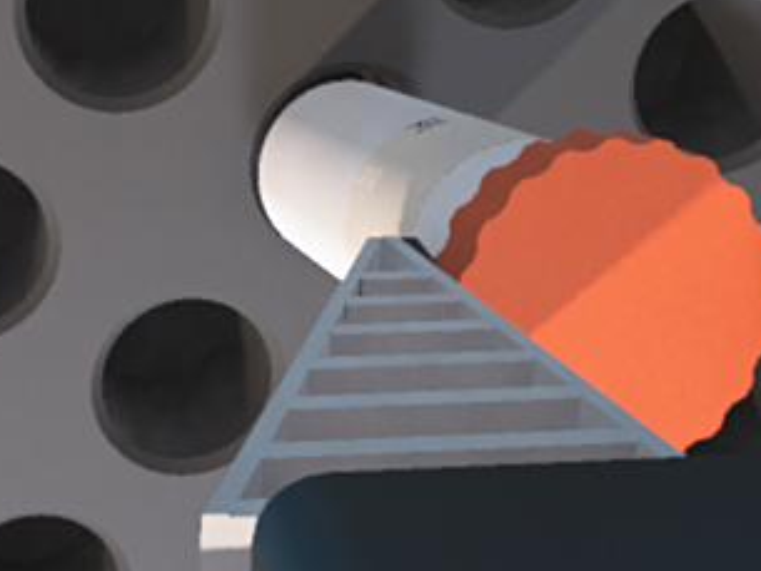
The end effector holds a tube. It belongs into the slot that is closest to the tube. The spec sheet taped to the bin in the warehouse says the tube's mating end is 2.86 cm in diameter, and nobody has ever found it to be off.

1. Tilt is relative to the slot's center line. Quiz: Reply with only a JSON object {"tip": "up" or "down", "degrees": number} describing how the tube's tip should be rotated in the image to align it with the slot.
{"tip": "up", "degrees": 5}
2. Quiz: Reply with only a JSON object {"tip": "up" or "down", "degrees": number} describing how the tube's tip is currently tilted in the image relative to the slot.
{"tip": "down", "degrees": 5}
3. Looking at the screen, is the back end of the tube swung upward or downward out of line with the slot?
upward
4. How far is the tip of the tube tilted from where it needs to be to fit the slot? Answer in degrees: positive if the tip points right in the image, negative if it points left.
-3°
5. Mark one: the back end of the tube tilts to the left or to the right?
right
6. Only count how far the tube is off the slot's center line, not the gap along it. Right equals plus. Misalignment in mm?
-2.4 mm
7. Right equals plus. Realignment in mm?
2.4 mm
